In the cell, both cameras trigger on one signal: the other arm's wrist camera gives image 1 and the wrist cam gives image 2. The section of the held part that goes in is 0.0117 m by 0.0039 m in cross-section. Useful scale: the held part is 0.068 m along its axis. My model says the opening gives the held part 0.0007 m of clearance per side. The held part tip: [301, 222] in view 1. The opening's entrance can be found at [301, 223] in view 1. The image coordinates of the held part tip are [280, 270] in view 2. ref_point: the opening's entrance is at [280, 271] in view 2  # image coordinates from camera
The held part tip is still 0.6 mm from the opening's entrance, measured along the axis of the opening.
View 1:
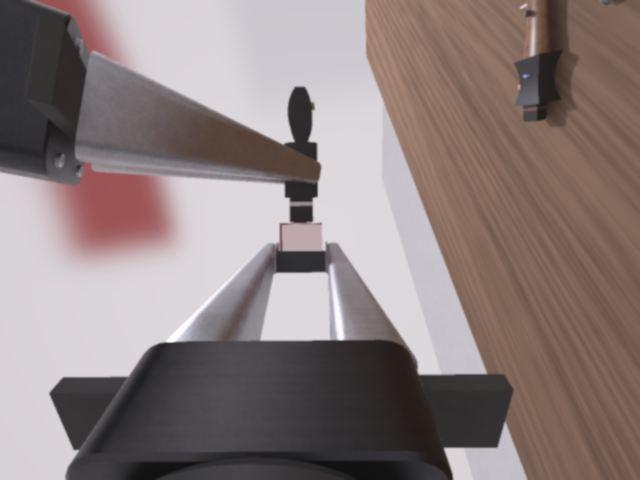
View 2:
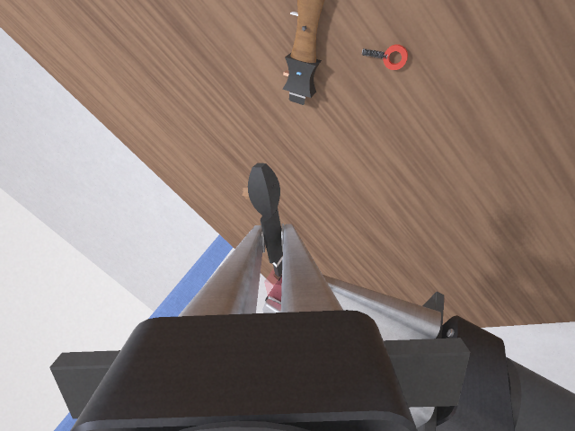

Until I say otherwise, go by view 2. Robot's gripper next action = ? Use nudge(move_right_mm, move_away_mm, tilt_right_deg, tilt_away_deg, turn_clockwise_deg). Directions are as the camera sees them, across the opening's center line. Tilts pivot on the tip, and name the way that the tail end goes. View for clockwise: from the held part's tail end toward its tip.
nudge(-0.1, -0.1, 0, 0, 0)
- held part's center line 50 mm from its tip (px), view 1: [300, 123]
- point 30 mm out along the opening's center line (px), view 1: [300, 164]
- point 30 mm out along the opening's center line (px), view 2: [272, 230]
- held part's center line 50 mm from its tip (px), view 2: [265, 197]
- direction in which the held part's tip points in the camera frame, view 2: [0.14, 0.85, 0.51]
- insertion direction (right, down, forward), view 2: [0.14, 0.85, 0.51]
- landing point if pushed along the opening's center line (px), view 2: [280, 271]
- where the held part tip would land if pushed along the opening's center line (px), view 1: [301, 223]
